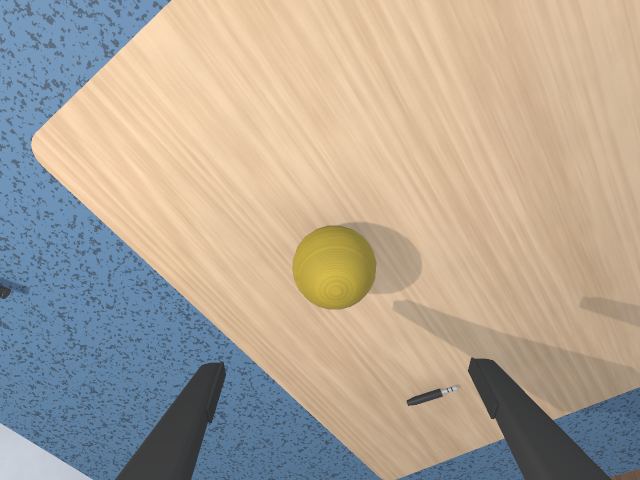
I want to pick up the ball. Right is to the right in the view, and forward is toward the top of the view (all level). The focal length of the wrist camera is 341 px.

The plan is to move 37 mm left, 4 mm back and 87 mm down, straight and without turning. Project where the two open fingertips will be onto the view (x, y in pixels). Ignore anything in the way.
(201, 266) and (358, 264)

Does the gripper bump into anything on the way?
Yes

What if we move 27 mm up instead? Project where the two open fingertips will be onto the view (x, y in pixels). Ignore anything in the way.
(205, 431) and (500, 426)

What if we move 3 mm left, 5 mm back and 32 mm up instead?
(193, 453) and (493, 449)

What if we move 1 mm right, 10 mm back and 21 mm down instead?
(240, 349) and (450, 346)

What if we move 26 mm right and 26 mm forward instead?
(284, 318) and (550, 313)

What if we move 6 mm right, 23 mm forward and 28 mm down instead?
(246, 283) and (467, 280)
